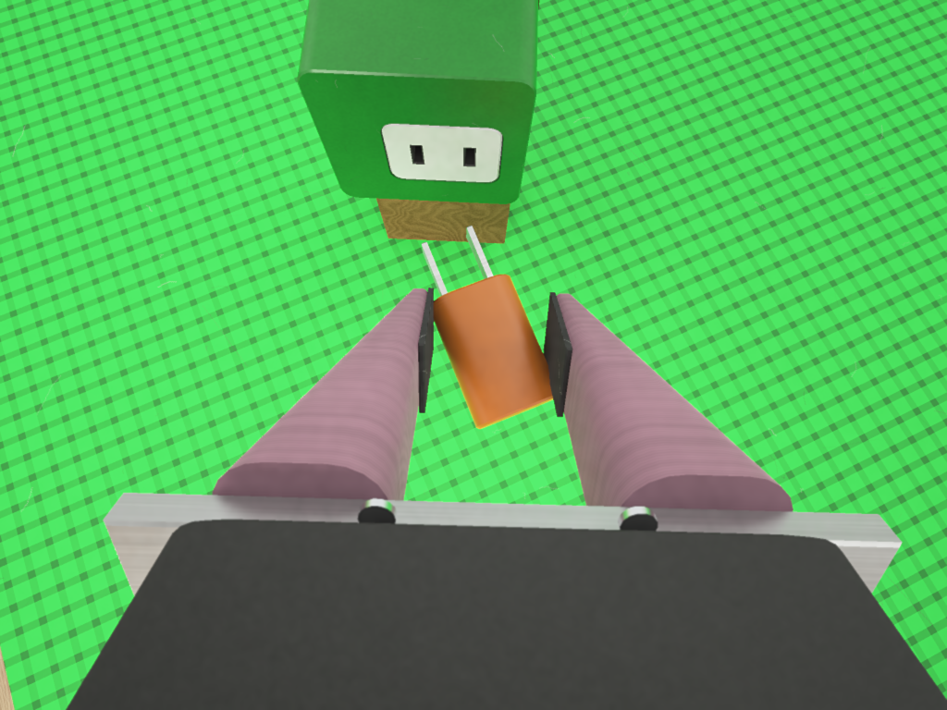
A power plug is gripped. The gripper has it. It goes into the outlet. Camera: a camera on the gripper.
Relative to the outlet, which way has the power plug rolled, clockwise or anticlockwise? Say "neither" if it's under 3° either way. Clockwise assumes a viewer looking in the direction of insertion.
neither
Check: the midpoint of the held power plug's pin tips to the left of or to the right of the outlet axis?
right
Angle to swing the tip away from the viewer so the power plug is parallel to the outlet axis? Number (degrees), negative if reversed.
2.6
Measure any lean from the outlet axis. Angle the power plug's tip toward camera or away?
away
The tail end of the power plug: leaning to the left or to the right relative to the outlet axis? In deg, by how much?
24.8° right
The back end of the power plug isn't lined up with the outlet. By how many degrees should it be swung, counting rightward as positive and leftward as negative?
-24.8°
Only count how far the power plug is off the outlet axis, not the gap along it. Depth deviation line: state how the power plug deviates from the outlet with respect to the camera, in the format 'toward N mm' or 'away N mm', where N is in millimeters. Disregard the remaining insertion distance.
away 17.6 mm
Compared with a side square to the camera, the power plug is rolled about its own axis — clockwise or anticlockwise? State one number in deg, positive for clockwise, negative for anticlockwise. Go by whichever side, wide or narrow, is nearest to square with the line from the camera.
7.9
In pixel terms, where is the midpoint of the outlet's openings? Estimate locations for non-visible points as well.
(443, 156)
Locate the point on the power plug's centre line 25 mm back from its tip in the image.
(481, 322)
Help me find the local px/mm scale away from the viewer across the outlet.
2.4
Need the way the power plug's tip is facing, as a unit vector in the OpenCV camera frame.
[-0.37, -0.91, 0.16]
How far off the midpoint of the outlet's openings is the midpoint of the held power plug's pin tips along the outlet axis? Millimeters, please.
13.0 mm
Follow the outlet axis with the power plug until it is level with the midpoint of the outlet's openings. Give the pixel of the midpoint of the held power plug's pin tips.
(449, 194)
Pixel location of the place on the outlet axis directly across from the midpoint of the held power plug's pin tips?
(440, 204)
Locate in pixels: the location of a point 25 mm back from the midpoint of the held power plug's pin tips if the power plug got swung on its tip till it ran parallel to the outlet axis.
(440, 327)
